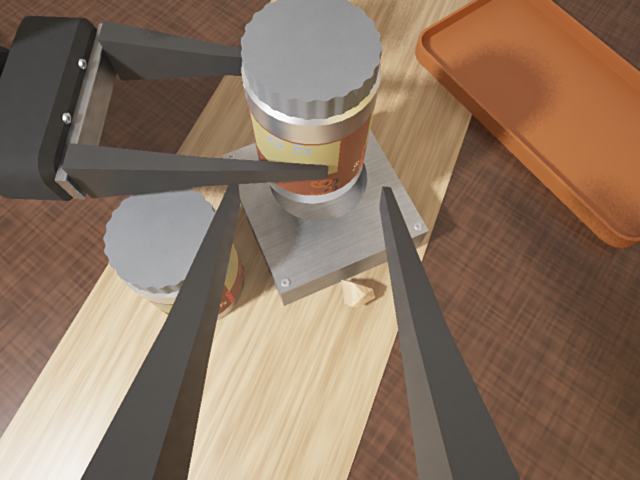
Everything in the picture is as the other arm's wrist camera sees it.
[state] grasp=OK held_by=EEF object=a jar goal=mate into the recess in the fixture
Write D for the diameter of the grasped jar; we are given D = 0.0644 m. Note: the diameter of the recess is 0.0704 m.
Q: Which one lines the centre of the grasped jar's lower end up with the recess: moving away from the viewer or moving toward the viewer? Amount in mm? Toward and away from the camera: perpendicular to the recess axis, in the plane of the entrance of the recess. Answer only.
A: Away, 10 mm
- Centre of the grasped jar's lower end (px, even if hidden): (311, 158)
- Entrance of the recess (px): (318, 176)
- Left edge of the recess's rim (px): (269, 175)
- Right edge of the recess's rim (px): (367, 177)
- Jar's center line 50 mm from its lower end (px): (311, 106)
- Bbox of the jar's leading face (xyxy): [262, 118, 359, 201]
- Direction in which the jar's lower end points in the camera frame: [-0.02, 0.37, 0.93]
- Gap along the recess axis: 40 mm
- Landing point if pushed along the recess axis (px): (311, 188)
